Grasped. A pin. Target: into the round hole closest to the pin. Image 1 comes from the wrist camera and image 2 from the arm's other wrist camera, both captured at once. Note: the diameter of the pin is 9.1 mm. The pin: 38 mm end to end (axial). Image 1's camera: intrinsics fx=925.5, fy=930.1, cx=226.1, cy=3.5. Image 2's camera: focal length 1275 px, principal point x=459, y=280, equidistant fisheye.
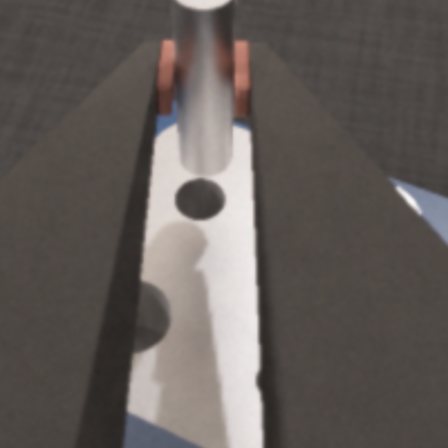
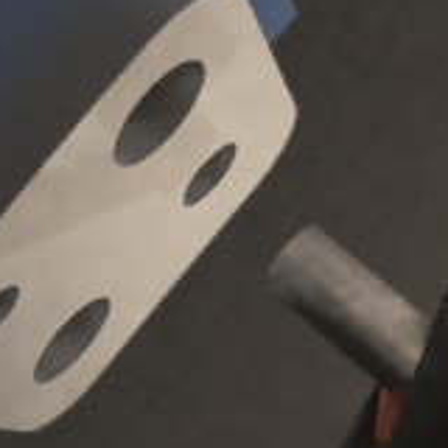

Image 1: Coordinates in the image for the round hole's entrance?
x=200, y=199

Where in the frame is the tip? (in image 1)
x=205, y=154

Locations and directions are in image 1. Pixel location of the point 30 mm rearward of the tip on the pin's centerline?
x=203, y=28

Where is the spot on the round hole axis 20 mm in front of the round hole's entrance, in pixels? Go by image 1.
x=199, y=124

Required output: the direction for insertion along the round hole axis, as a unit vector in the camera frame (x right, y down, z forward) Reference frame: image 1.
[-0.01, 0.75, 0.66]

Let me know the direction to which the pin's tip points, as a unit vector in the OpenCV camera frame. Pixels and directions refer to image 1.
[-0.01, 0.72, 0.70]

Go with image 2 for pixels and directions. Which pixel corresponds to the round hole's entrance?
x=210, y=175

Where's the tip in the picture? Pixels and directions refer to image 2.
x=290, y=257

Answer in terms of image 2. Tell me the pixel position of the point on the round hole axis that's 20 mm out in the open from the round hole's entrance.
x=340, y=282

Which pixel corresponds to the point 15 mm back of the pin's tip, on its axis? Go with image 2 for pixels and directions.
x=390, y=340

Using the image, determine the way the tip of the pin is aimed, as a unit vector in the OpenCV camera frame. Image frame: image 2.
[-0.77, -0.62, 0.15]

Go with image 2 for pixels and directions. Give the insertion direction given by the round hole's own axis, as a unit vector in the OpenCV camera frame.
[-0.78, -0.62, 0.10]

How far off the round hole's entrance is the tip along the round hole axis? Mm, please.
13.9 mm

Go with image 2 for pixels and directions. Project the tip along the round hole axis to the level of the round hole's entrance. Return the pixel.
x=200, y=183

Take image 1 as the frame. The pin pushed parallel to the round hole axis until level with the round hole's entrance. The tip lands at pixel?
x=205, y=204

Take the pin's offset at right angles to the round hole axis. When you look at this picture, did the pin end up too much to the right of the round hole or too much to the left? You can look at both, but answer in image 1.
right

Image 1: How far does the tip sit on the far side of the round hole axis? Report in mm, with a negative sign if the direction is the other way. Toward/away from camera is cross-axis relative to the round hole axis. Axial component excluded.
-1.2

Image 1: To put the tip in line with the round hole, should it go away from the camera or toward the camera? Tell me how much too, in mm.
away, 1.2 mm

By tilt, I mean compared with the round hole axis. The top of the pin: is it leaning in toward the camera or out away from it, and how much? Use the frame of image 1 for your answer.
In toward the camera, 2.7 degrees

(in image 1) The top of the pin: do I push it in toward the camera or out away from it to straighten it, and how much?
Out away from the camera, 2.7 degrees

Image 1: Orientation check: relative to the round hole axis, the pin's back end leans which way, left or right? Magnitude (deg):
left, 0.5°

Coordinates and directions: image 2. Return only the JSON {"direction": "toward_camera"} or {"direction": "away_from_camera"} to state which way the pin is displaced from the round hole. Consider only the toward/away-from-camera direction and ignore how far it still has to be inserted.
{"direction": "toward_camera"}
